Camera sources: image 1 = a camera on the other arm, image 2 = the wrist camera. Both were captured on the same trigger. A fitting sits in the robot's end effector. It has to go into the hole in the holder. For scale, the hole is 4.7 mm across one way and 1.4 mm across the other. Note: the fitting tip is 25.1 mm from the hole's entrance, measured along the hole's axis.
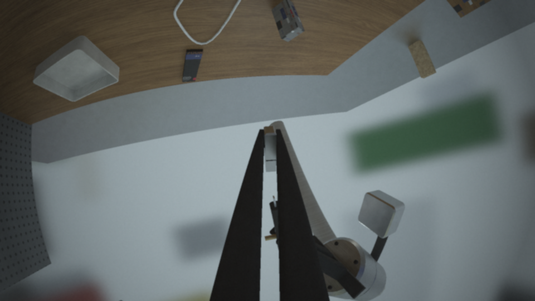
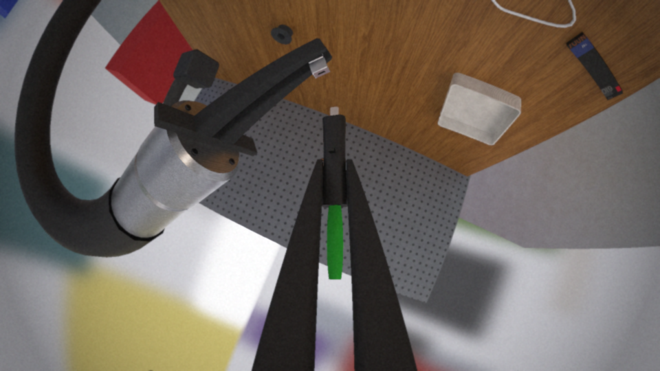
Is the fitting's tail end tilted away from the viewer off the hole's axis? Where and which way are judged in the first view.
No

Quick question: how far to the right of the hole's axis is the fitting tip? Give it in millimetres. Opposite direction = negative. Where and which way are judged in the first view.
2

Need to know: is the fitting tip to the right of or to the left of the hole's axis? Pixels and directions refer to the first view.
Right

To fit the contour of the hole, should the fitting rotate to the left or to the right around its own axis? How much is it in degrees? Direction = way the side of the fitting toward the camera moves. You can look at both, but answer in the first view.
Hard to tell from this view: probably between 9 degrees left and 22 degrees right. A closer look or another angle would help.

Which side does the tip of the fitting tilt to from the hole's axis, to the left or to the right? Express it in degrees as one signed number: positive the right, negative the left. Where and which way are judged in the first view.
-8

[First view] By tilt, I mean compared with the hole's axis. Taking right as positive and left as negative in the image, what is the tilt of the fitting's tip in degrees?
-8°

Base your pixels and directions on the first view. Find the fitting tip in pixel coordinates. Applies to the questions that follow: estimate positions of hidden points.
[273, 197]

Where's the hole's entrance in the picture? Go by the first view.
[270, 167]

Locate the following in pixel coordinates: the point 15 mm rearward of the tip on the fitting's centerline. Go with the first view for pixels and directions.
[276, 215]

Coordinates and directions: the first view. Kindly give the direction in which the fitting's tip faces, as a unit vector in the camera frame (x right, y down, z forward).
[-0.16, -0.93, -0.33]

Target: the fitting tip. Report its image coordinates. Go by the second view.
[334, 107]

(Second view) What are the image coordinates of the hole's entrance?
[321, 72]

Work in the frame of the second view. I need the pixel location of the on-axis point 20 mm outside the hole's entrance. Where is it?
[332, 101]

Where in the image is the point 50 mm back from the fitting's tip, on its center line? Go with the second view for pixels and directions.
[334, 209]

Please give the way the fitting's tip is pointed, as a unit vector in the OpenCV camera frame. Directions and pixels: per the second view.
[0.00, -0.96, 0.27]

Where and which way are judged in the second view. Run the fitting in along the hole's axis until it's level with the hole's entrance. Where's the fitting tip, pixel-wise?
[320, 70]

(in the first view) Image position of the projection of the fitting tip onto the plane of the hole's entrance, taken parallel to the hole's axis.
[273, 166]

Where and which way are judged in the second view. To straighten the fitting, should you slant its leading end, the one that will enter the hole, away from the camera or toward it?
toward

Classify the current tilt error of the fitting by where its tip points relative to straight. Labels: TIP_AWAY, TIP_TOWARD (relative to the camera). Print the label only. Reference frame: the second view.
TIP_AWAY
